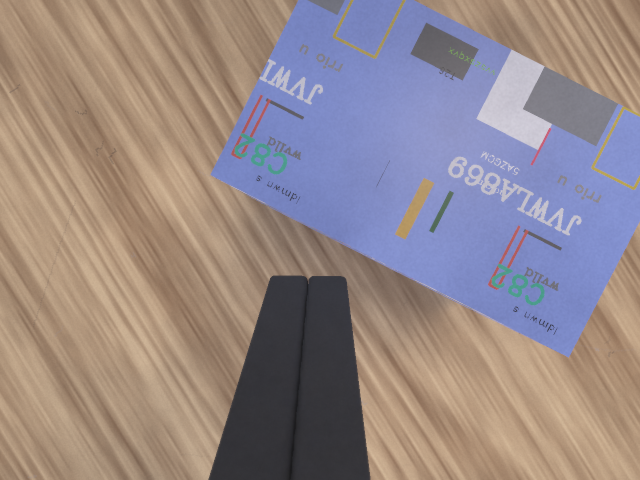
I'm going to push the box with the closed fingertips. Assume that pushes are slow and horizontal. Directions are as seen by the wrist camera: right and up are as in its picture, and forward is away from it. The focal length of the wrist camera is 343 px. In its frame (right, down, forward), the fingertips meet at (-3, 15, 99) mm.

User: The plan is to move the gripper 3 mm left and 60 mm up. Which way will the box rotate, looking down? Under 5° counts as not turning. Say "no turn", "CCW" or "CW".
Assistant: CW

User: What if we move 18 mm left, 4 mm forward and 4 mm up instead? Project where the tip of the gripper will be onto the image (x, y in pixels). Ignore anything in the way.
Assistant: (250, 276)

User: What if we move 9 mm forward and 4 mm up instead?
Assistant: (309, 276)

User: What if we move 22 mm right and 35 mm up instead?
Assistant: (383, 170)

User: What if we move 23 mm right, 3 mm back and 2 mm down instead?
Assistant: (391, 302)

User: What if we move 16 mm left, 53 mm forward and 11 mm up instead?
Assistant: (276, 249)

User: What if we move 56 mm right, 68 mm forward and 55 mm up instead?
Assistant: (428, 158)

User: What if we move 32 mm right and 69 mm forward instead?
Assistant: (378, 271)

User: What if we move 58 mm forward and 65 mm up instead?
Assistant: (312, 132)
